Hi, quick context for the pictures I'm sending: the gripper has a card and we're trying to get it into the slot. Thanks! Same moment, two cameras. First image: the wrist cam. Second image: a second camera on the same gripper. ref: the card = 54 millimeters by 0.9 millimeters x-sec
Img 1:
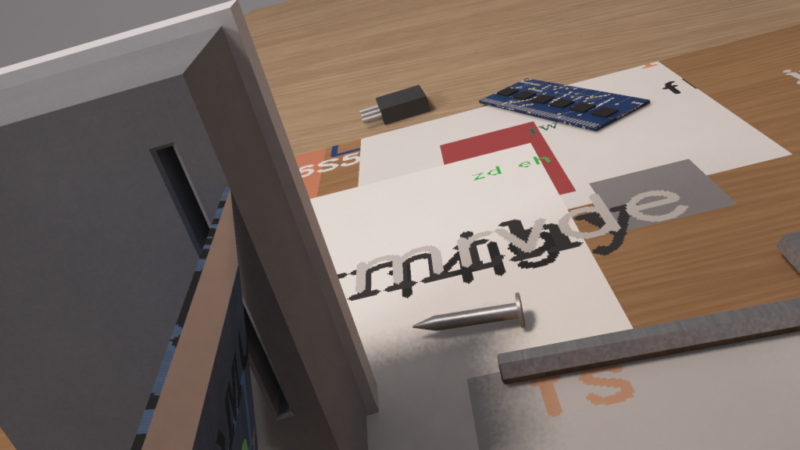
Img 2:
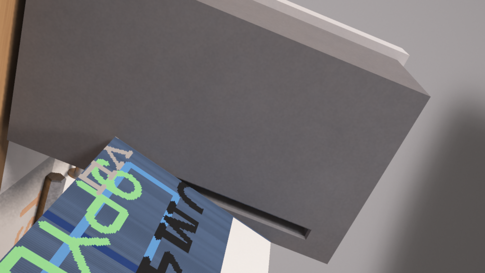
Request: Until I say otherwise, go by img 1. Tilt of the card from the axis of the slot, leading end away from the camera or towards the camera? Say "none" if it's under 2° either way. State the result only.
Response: none
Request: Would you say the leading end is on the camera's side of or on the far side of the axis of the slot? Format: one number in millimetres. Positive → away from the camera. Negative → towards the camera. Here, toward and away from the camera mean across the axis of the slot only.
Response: 6
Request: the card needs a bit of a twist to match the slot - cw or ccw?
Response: ccw
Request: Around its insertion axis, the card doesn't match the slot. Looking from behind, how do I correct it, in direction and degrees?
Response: Counter-clockwise by 15°
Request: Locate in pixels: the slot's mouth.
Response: (230, 296)
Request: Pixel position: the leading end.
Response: (243, 329)
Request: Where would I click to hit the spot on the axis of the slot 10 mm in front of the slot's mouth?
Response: (221, 330)
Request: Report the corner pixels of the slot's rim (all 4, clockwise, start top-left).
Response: (154, 152), (171, 147), (291, 413), (277, 417)
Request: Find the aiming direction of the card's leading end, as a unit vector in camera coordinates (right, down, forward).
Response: [-0.09, -0.44, 0.90]
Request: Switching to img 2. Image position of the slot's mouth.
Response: (217, 199)
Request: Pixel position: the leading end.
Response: (195, 191)
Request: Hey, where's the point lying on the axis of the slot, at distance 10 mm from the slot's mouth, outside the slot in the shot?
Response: (210, 219)
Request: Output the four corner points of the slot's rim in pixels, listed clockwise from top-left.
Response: (127, 159), (308, 230), (304, 237), (125, 167)
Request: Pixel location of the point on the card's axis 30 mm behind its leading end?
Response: (165, 264)
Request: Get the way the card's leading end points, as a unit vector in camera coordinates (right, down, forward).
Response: [0.12, -0.42, 0.90]
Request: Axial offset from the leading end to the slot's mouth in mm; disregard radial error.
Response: 1 mm
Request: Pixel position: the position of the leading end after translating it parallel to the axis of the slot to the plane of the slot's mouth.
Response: (195, 190)
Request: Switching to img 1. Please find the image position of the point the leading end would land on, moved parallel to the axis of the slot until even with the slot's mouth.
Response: (243, 327)
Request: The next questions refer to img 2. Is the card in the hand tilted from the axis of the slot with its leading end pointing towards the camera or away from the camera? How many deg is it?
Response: Towards, 1°
